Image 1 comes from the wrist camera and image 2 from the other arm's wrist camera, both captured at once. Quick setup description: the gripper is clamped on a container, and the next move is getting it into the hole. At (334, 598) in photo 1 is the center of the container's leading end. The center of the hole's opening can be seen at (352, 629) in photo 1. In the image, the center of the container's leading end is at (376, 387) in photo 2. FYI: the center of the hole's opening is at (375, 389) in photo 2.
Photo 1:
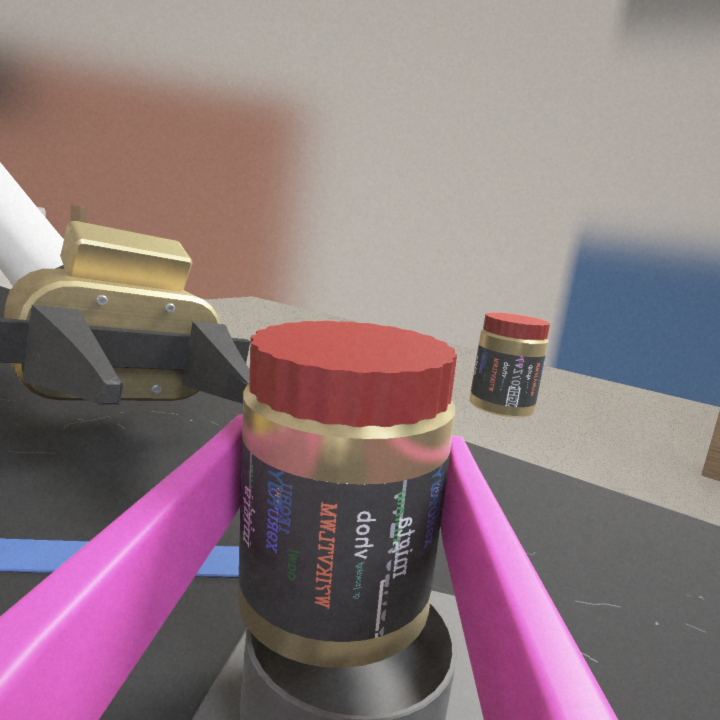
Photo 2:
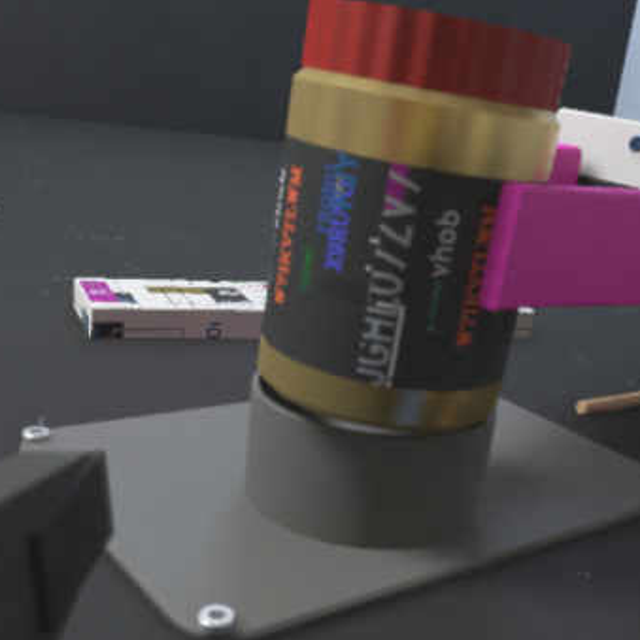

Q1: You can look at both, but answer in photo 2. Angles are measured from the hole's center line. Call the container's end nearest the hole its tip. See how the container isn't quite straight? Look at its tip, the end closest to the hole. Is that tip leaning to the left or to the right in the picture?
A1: Left

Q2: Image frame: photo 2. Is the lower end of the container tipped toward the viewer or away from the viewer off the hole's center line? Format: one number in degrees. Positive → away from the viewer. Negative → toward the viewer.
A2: 0

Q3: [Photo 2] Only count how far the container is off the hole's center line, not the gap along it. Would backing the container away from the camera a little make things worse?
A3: No

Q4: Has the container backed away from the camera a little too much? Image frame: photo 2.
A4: No
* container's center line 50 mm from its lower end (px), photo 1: (346, 435)
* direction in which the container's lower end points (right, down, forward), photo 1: [-0.08, 0.96, 0.27]
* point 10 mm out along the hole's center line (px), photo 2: (381, 348)
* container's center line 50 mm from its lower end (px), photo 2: (417, 155)
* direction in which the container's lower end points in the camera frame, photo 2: [-0.17, 0.92, 0.36]
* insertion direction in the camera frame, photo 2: [-0.13, 0.92, 0.36]
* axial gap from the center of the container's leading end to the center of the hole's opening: 3.7 mm
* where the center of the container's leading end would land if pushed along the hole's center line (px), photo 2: (374, 403)
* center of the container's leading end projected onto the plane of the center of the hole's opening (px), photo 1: (332, 609)

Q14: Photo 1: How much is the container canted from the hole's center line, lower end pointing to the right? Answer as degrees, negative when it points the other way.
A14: 2
